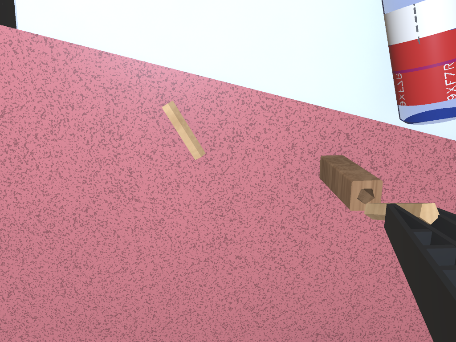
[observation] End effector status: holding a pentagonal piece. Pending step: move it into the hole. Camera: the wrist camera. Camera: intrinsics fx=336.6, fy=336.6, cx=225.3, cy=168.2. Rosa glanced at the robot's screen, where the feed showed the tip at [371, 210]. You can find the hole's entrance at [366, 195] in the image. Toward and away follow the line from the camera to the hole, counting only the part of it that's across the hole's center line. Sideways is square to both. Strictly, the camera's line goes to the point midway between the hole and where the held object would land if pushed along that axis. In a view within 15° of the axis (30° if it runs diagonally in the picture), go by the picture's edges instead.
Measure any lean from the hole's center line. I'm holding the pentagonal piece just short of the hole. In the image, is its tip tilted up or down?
Down
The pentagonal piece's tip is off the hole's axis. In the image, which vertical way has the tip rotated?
Down
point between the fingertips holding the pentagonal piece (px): [404, 215]
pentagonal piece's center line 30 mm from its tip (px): [424, 212]
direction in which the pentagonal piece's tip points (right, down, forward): [-0.11, 0.10, 0.99]
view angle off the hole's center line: 30.2°
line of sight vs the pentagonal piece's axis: 29.8°
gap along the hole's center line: 9 mm
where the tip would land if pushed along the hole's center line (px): [362, 202]
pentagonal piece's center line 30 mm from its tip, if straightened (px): [412, 247]
